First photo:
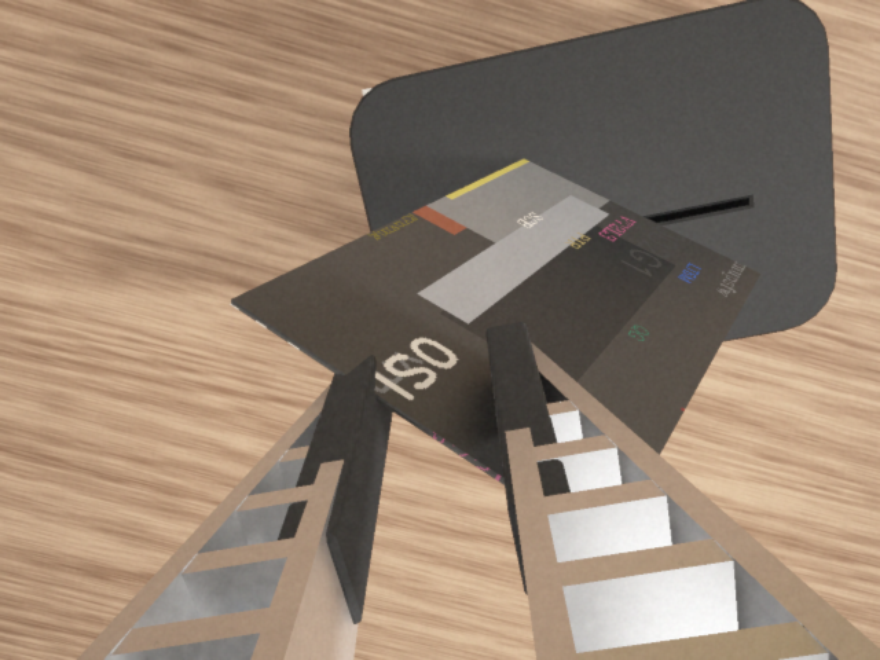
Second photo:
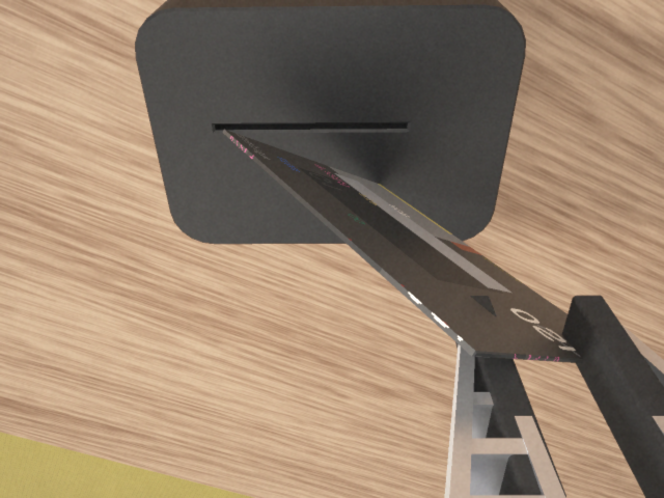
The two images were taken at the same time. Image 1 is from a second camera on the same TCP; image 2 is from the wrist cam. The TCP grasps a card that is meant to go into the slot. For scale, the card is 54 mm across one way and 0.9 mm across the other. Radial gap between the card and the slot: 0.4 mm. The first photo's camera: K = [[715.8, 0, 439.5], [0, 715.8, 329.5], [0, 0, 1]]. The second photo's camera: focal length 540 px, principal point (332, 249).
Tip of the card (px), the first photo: (635, 214)
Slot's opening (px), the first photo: (626, 226)
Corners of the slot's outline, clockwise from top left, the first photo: (507, 245), (747, 198), (747, 206), (509, 252)
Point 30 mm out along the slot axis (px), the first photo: (662, 254)
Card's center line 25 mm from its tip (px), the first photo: (591, 251)
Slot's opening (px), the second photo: (310, 127)
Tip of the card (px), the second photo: (310, 161)
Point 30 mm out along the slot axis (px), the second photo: (305, 179)
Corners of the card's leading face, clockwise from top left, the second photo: (228, 130), (376, 182), (375, 185), (227, 134)
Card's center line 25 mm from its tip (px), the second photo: (360, 199)
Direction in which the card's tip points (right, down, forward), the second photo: [-0.51, -0.48, 0.71]
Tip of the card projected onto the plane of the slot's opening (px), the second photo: (311, 142)
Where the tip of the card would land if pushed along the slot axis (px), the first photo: (622, 206)

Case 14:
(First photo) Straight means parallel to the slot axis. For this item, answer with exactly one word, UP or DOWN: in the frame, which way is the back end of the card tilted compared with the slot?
DOWN

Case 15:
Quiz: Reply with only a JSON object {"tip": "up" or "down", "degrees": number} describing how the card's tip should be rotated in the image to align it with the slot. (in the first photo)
{"tip": "down", "degrees": 8}

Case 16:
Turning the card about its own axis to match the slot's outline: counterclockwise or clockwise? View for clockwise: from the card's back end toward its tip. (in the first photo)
Counterclockwise

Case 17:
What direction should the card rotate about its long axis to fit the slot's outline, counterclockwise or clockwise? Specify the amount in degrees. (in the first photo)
31° counterclockwise

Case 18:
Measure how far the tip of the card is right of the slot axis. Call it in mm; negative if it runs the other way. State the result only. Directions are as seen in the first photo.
-1.1

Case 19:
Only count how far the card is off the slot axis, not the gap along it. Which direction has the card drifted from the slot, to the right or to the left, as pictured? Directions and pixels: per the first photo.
It has drifted to the left.

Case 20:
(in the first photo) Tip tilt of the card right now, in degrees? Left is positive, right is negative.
-30°

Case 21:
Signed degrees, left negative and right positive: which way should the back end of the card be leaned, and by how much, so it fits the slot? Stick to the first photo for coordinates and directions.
+30°

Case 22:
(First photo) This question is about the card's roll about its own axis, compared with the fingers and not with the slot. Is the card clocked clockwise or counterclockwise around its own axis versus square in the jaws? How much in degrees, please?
31° clockwise

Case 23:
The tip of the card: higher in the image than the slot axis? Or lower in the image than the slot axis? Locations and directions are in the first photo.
Higher

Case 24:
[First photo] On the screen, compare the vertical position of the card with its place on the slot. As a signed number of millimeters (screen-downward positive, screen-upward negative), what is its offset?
-4.4 mm
